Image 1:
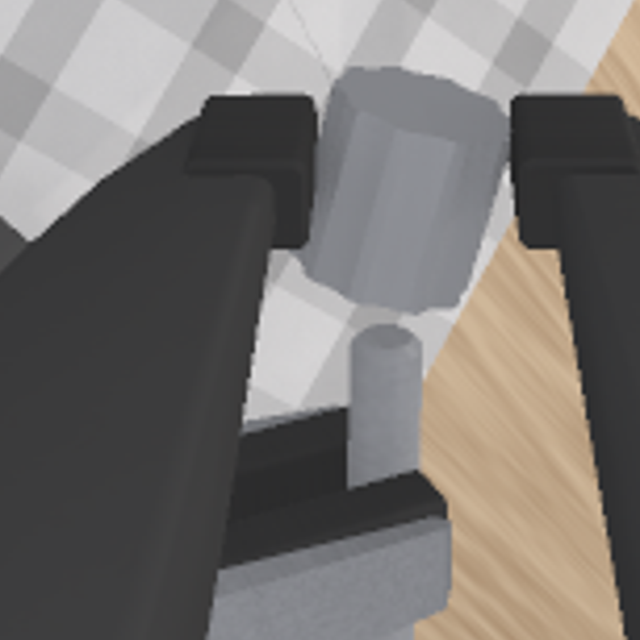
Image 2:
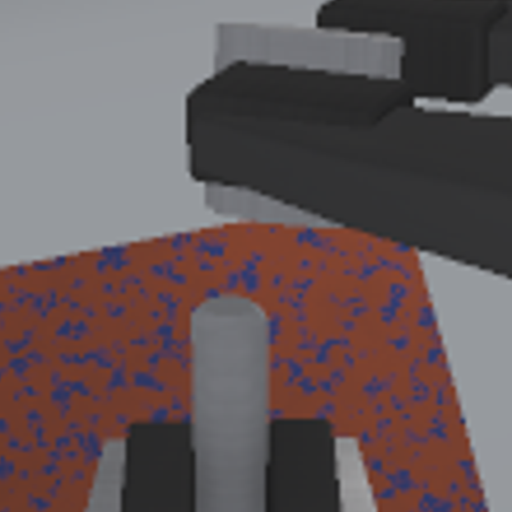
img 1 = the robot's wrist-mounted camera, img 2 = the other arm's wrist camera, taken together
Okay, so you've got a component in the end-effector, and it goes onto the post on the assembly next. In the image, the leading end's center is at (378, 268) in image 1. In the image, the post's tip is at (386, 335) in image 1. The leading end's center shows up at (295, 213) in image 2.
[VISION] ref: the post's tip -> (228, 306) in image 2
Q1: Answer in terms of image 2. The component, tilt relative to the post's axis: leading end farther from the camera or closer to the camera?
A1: closer
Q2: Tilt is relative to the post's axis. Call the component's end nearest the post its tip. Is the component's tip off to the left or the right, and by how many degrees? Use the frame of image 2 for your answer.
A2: The left, 5.0°
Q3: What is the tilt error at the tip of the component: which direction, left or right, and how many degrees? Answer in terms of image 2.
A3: Left, 5.0°
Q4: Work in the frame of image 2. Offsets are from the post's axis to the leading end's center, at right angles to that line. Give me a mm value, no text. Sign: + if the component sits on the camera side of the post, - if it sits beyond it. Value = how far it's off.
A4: 4
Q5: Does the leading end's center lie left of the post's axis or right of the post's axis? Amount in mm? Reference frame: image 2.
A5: right, 6 mm
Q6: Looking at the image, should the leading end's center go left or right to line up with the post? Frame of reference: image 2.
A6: left
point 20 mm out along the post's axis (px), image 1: (391, 129)
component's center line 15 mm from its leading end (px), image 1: (425, 106)
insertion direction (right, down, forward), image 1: [-0.02, 0.92, 0.38]
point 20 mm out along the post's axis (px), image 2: (225, 87)
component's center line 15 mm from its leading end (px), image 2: (309, 34)
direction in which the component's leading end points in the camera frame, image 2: [-0.06, 0.97, 0.24]
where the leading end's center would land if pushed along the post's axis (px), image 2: (295, 322)
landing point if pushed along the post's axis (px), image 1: (376, 373)
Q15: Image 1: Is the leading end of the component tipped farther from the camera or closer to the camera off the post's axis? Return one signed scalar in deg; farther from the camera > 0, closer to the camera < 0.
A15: -0.7
